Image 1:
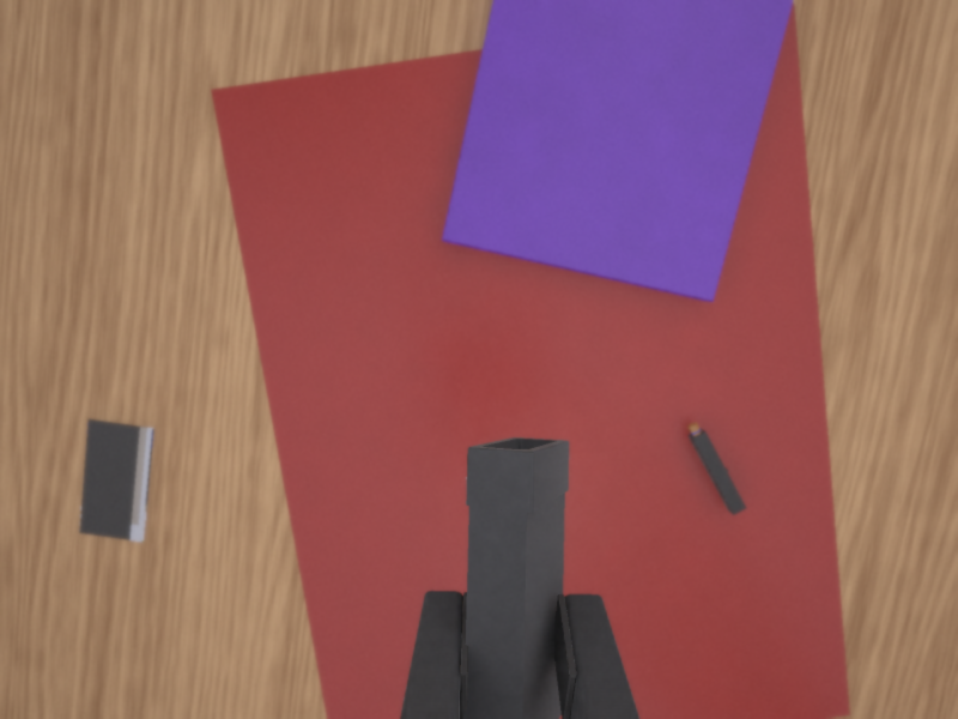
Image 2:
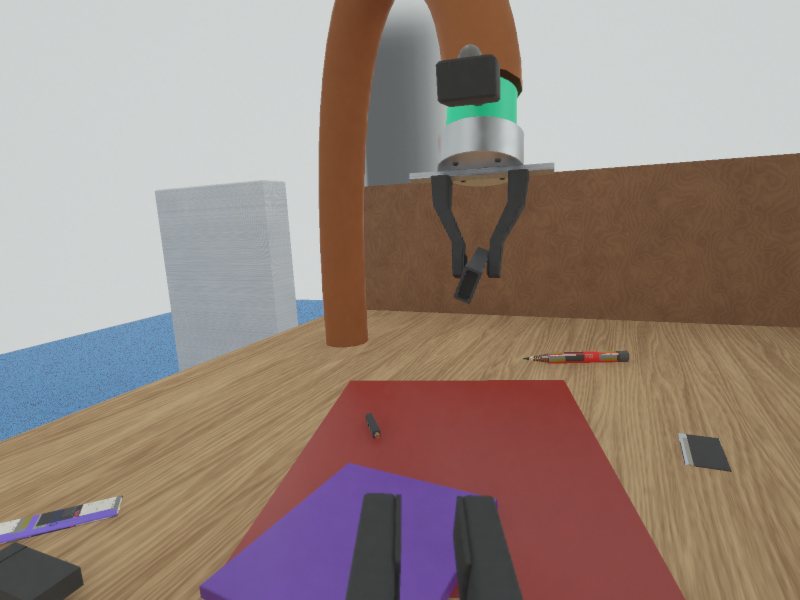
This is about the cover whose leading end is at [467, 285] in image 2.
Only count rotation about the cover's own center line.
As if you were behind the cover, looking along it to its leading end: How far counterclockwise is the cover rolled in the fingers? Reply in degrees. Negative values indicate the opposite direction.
24

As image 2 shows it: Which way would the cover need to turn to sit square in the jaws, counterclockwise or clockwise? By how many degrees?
24° counterclockwise

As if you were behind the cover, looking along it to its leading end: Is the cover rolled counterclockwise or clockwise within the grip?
counterclockwise
